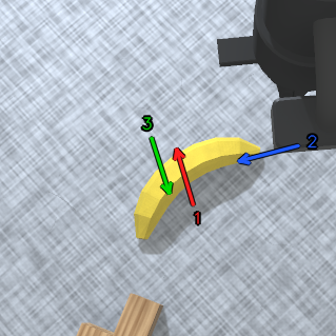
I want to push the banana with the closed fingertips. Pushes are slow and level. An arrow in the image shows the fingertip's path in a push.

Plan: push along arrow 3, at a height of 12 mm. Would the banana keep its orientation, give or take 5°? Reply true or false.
false
